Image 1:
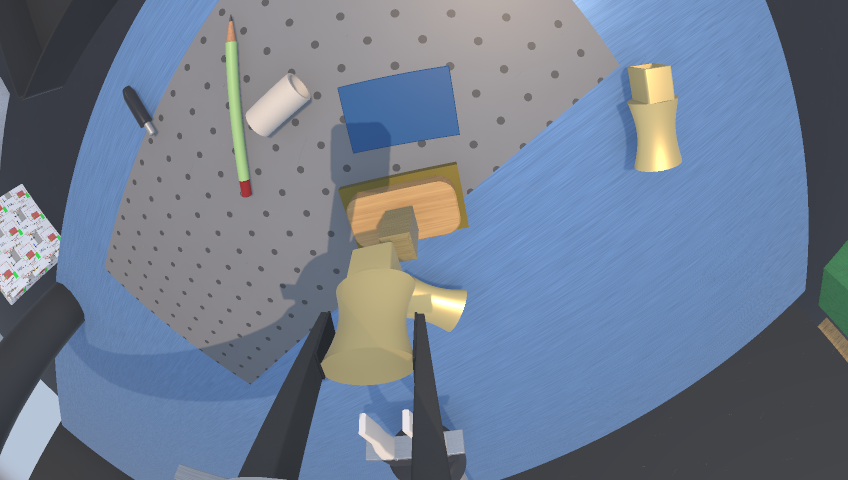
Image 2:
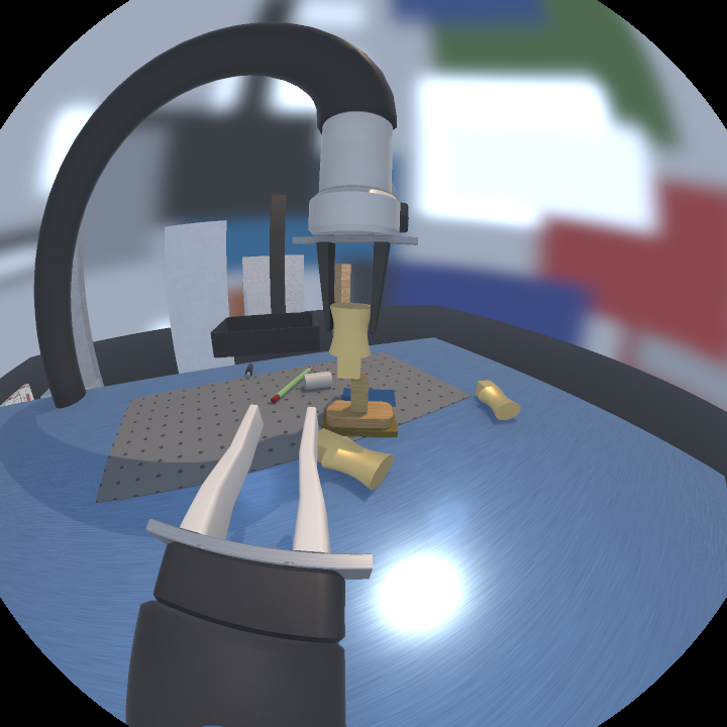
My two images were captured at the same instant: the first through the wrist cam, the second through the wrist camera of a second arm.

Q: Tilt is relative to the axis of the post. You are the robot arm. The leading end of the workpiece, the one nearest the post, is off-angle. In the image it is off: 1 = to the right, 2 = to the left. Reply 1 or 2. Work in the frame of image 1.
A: 2

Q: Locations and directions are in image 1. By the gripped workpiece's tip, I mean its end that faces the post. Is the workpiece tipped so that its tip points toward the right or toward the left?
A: Its tip points toward the left.

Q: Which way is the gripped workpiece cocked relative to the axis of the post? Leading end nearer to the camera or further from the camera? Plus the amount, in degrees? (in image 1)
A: Nearer, 4°

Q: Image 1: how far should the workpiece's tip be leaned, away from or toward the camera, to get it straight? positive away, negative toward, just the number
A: +4°

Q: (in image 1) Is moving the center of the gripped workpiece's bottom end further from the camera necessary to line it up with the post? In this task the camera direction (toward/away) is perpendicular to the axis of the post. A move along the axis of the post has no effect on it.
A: No

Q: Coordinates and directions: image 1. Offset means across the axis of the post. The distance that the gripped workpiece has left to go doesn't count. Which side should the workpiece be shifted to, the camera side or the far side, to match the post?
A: The camera side, 7 mm.

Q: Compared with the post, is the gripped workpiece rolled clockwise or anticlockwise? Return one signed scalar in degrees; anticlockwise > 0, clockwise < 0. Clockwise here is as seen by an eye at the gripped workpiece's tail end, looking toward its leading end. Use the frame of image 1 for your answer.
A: 1

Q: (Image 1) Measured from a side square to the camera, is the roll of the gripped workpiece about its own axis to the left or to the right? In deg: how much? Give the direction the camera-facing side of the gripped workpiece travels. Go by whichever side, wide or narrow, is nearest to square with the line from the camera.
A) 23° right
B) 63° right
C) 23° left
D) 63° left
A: C

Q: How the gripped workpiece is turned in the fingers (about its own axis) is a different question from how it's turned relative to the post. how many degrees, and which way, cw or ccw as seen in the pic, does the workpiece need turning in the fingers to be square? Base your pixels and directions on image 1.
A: 12° cw

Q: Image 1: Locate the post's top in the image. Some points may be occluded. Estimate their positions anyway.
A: [397, 250]

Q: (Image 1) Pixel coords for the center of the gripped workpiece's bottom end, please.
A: [378, 262]

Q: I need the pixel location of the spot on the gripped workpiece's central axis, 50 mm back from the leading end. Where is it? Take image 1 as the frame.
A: [370, 335]

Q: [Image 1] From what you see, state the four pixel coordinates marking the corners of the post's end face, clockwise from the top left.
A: [382, 242], [406, 238], [412, 258], [389, 262]

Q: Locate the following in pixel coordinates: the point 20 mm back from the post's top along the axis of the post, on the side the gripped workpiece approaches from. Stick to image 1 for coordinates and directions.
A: [394, 272]

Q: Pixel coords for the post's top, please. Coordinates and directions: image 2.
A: [360, 376]

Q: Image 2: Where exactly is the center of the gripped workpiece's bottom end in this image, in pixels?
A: [348, 373]

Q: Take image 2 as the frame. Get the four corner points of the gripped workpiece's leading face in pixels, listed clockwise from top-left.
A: [338, 367], [360, 368], [360, 379], [336, 378]

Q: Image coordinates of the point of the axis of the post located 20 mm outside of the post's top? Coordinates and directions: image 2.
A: [360, 357]

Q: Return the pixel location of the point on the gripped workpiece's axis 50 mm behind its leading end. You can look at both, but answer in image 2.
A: [351, 323]

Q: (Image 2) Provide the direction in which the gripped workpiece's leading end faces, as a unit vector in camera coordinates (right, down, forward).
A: [-0.06, 0.90, 0.43]

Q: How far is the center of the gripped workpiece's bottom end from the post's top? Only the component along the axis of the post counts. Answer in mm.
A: 4 mm

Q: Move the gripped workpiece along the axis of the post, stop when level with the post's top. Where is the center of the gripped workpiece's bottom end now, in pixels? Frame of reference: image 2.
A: [348, 376]

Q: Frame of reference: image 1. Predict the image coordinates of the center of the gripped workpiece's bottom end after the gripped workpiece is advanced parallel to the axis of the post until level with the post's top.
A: [378, 258]

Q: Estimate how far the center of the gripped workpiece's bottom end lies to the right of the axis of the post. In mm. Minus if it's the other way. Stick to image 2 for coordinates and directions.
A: -11

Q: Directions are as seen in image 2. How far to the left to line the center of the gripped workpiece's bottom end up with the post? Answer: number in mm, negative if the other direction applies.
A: -11
